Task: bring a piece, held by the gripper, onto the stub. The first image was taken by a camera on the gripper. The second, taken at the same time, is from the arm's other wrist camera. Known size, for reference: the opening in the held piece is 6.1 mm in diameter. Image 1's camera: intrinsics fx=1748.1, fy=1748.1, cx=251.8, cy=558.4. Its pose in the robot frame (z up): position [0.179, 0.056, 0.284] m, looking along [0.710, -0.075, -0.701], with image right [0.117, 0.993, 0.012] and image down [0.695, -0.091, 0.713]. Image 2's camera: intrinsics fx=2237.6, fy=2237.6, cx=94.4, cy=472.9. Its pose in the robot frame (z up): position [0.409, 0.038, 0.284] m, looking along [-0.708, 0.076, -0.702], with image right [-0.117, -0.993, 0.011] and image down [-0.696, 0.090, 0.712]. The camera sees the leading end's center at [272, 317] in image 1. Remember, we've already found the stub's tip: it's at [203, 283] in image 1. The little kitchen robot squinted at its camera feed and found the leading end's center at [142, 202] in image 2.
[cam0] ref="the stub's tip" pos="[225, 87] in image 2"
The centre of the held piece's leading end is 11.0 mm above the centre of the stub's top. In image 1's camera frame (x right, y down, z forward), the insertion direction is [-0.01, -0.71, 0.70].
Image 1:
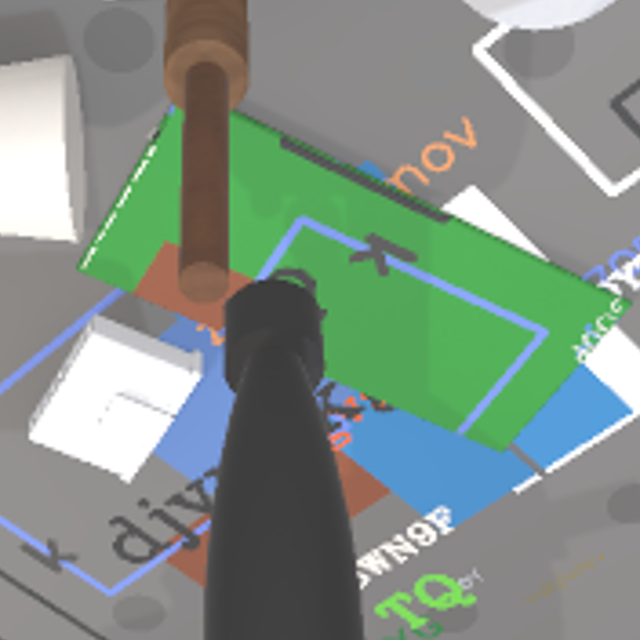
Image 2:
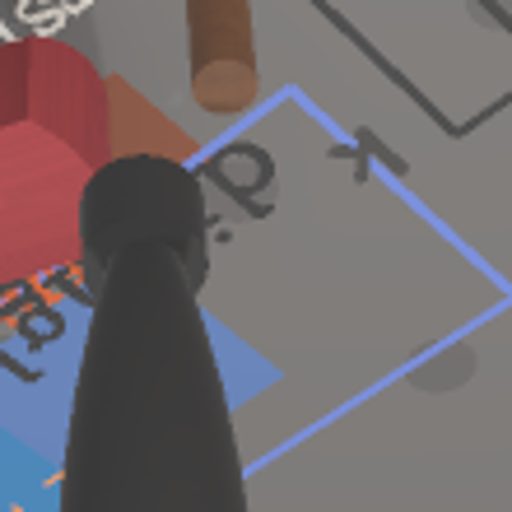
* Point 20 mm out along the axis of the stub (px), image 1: [202, 400]
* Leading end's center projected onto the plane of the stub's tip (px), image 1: [270, 255]
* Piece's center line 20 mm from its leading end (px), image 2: [147, 363]
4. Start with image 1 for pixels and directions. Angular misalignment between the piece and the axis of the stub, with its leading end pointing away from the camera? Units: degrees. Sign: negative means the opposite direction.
0
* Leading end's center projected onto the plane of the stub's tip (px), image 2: [138, 123]
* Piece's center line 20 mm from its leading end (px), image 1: [276, 444]
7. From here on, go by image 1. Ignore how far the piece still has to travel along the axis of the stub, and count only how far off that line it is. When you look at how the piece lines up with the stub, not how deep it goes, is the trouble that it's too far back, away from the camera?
No
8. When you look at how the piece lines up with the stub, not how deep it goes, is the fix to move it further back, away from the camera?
Yes
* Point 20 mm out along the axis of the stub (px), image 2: [237, 235]
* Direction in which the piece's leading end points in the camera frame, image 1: [-0.02, -0.72, 0.70]
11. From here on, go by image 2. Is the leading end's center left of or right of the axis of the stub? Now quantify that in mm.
7.6 mm left
